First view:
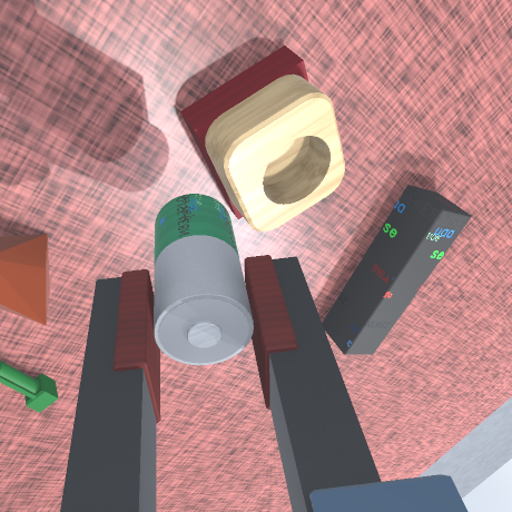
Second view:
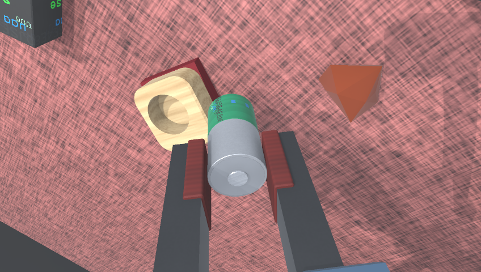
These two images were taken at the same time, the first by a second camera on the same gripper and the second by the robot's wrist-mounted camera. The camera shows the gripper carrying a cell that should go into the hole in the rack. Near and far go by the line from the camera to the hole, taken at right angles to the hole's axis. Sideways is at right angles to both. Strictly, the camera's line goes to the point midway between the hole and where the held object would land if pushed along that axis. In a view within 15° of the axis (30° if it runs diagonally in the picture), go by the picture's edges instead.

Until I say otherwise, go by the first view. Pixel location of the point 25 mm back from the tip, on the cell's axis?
(197, 272)
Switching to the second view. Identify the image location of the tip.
(231, 113)
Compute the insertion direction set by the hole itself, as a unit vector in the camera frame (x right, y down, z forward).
[0.25, -0.51, 0.82]
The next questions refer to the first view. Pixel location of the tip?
(193, 226)
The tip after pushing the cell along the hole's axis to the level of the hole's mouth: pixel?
(188, 219)
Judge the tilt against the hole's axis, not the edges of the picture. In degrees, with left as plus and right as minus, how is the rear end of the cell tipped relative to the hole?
+12°
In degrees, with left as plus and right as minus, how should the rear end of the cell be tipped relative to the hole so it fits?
-12°
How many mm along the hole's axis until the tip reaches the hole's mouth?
4 mm
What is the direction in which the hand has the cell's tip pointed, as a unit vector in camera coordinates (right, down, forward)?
[-0.08, -0.61, 0.79]
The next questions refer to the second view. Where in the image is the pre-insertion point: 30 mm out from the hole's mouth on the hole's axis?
(143, 140)
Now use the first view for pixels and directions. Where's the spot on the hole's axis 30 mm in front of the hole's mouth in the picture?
(346, 219)
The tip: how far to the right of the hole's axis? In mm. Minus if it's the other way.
-40
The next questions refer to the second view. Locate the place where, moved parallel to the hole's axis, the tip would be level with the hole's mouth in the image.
(233, 110)
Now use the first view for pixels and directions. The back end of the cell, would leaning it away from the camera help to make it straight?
Yes
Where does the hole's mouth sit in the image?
(297, 171)
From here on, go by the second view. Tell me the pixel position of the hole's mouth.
(168, 115)
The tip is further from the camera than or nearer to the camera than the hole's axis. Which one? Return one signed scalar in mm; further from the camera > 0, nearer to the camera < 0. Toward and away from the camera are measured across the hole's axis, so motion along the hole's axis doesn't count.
-33
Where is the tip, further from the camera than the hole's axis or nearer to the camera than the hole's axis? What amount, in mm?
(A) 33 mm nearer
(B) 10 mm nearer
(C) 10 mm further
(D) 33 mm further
A
